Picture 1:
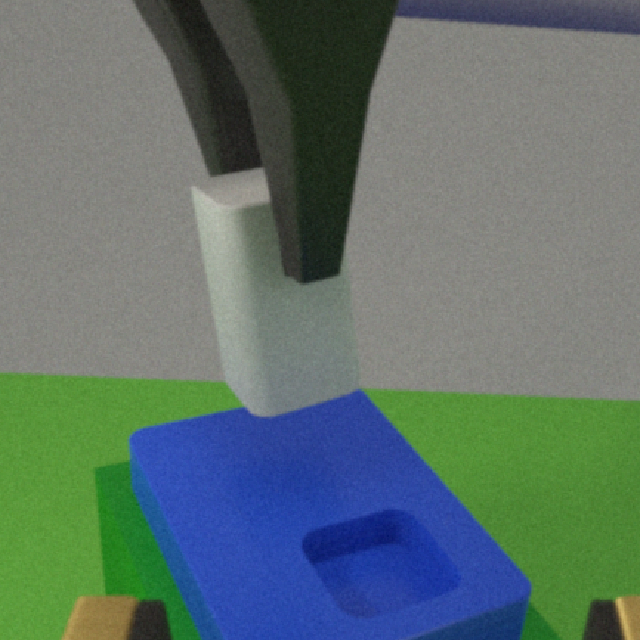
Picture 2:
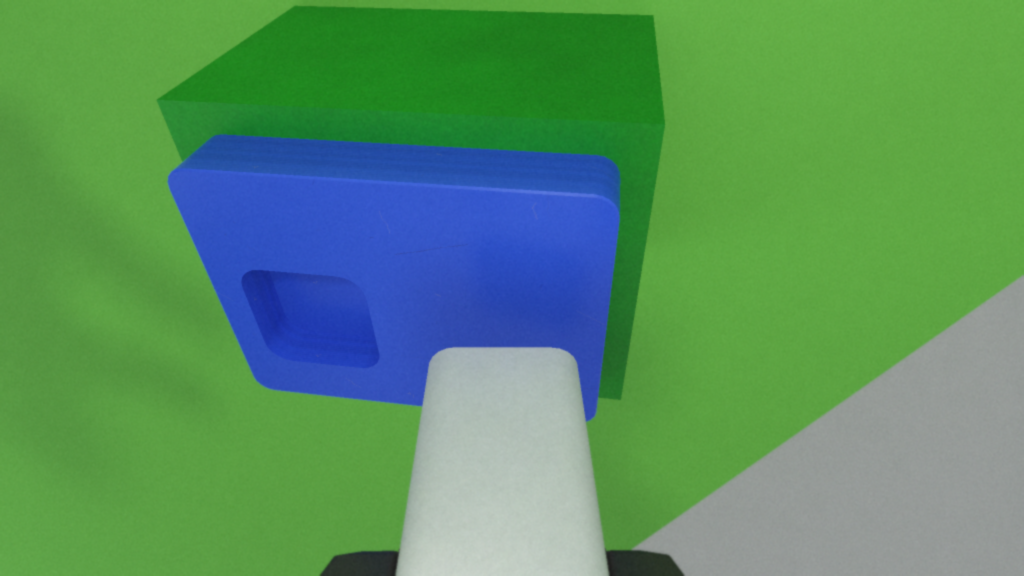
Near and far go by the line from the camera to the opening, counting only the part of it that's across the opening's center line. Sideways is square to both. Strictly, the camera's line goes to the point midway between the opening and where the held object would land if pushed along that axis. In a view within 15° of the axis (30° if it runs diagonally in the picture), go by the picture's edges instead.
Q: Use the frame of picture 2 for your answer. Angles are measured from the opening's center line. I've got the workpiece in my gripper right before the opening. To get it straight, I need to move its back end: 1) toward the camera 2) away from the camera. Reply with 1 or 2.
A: 2
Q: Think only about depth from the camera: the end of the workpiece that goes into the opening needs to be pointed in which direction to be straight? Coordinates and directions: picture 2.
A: Toward the camera
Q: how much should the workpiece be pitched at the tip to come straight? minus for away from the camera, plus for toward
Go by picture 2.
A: +9°
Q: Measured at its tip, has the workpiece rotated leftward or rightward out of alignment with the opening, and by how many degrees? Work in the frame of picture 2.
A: Leftward, 6°
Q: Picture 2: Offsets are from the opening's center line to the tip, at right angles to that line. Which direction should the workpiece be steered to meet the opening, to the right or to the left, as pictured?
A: It should be steered to the left.
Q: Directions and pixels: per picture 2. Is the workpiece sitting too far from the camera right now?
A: No
